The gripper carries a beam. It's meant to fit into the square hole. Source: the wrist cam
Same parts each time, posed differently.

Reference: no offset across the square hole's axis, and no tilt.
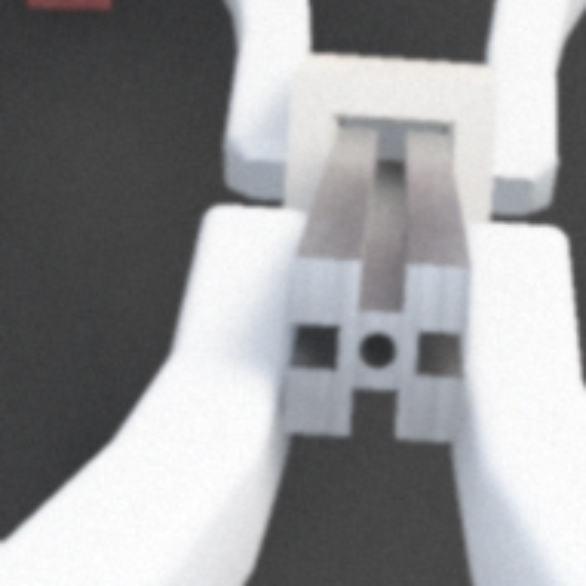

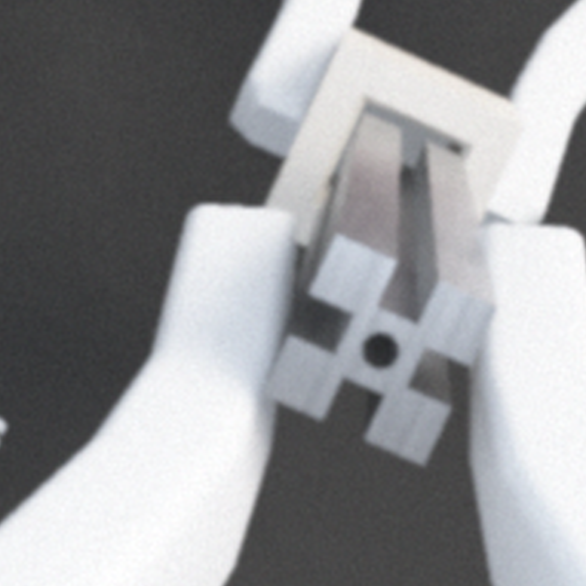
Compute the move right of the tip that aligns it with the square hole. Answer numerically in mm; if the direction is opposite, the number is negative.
0.0
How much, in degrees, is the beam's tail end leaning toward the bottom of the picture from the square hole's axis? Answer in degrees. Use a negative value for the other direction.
0
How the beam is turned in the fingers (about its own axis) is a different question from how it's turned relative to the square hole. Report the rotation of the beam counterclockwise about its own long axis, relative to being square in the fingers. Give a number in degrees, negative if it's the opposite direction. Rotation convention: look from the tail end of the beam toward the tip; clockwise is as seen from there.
-21
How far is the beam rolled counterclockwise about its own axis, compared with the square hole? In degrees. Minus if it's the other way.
0
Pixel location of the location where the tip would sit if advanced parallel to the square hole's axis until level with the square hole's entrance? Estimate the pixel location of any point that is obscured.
(391, 175)
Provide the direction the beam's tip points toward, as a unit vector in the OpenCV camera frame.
[-0.03, -0.10, 0.99]
